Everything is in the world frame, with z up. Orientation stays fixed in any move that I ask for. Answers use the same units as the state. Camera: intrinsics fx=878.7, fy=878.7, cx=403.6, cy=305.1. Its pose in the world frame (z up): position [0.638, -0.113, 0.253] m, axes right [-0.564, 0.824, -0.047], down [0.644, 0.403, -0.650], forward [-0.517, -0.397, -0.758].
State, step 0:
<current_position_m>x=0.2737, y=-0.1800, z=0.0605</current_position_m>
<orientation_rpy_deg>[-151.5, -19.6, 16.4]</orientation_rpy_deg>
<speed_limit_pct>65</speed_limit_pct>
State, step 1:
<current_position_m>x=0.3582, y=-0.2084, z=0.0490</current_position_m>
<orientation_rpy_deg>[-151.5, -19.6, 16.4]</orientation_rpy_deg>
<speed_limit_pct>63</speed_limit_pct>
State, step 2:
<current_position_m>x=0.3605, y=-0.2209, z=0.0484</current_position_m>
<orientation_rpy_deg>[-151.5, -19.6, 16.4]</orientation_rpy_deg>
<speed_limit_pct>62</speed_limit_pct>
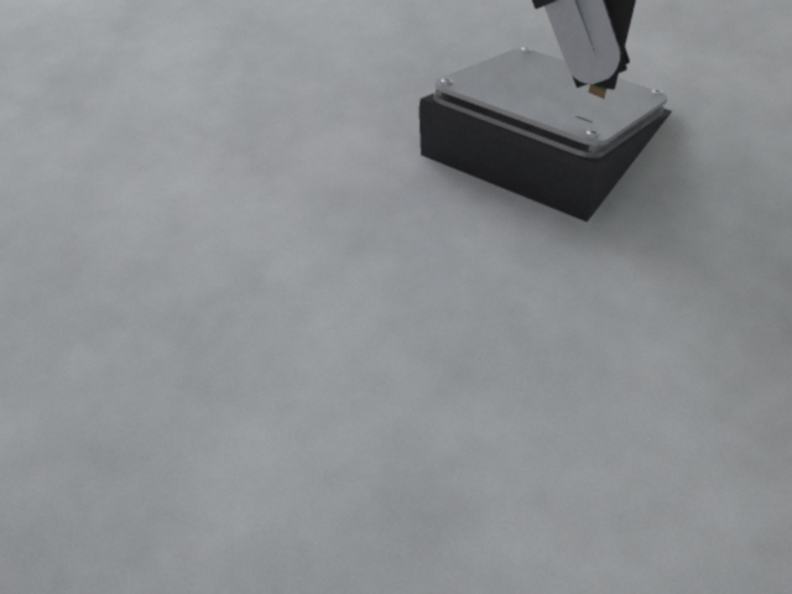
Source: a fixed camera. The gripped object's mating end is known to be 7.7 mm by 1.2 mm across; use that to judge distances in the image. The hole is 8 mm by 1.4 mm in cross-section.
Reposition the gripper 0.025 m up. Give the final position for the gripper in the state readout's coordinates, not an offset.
x=0.3605, y=-0.2209, z=0.0734
